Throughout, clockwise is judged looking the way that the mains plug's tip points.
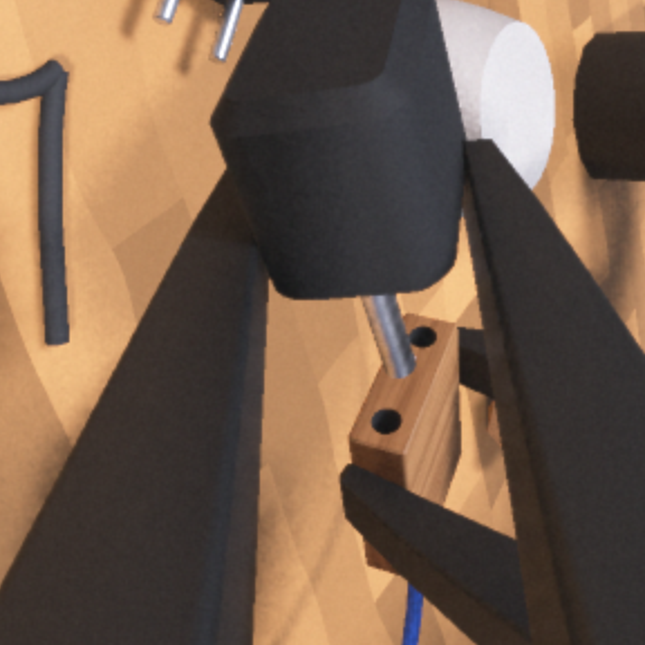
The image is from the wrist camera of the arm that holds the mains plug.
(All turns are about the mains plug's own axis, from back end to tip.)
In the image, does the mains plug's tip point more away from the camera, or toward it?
away
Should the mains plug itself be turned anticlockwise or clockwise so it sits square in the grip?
anticlockwise
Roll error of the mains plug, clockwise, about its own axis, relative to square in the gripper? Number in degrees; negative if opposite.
10
